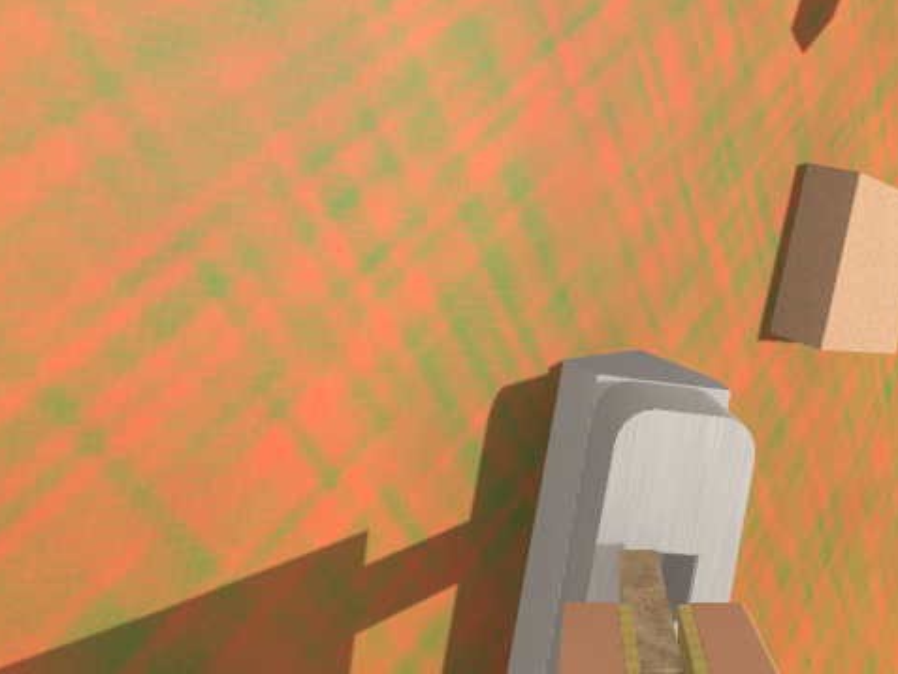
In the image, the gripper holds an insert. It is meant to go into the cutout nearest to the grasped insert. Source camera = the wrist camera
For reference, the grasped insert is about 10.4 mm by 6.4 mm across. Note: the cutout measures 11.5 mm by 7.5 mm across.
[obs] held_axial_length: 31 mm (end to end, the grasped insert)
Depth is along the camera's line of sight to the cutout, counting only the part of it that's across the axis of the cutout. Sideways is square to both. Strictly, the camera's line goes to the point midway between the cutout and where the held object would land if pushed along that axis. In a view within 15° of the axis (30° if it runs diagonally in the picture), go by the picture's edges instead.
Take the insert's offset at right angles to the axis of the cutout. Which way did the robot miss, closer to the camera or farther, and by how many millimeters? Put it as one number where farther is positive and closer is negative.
-6.1 mm
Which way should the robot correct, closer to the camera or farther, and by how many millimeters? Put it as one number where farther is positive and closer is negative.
+6.1 mm
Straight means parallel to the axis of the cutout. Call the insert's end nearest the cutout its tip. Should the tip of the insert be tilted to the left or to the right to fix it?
The tip should be tilted to the left.
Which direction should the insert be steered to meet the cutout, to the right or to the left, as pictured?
It should be steered to the right.
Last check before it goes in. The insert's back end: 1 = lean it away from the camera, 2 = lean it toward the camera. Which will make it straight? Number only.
1
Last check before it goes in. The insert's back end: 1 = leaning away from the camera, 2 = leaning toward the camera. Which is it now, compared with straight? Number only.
2
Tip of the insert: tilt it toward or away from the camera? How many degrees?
Toward, 6.8°
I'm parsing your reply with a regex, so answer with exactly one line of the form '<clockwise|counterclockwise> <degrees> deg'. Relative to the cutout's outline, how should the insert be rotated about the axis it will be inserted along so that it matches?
clockwise 10.3 deg
